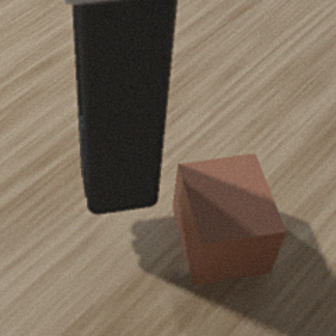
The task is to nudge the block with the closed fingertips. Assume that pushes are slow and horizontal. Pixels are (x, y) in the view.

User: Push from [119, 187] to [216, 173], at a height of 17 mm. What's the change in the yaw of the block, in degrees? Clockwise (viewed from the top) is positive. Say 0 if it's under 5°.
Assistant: 48
